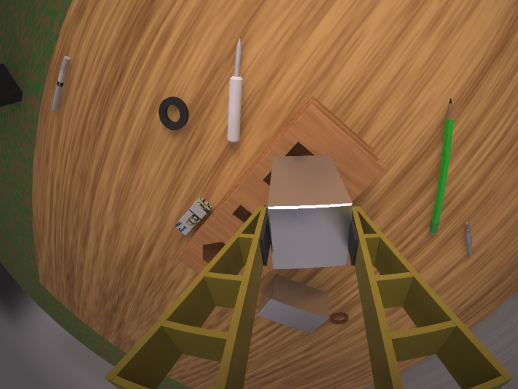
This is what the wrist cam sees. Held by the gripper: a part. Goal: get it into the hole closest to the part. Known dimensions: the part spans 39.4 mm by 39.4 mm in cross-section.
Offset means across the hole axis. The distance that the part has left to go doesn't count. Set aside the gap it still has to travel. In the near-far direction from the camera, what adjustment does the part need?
Move it farther from the camera.
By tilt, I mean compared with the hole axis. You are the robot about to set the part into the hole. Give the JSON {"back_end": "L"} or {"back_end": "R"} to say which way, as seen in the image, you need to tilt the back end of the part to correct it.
{"back_end": "L"}
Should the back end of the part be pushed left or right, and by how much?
Left, 7°
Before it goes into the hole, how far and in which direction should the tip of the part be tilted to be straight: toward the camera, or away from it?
2° toward the camera
